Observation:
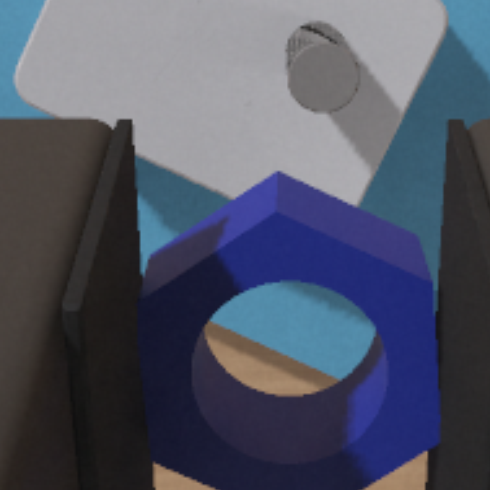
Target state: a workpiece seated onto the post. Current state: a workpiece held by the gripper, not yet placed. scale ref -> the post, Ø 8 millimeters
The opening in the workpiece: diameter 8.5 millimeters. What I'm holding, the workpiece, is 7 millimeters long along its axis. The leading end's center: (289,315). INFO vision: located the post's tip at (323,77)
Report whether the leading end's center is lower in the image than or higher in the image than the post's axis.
Lower
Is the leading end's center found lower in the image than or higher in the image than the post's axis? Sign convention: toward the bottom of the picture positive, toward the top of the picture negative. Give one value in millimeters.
2.2
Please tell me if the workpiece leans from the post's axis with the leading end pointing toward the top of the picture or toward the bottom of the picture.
Up
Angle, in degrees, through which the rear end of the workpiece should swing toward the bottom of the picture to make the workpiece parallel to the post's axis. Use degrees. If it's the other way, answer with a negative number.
-4
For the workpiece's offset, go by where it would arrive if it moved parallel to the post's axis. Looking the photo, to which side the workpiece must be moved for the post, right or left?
Right
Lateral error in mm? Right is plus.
-4.1 mm
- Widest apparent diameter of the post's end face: 72 px
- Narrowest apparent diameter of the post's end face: 71 px
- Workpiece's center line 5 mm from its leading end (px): (289,357)
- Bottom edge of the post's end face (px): (323,113)
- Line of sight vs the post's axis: 8 deg
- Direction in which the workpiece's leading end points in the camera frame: [0.00, -0.24, 0.97]
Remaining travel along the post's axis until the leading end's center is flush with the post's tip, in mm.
Can't tell exactly when looking along the axis: about 65 to 79 mm. A side view would help.
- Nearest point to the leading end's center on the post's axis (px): (375,271)
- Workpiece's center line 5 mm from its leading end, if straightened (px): (290,350)
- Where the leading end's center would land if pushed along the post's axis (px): (285,98)
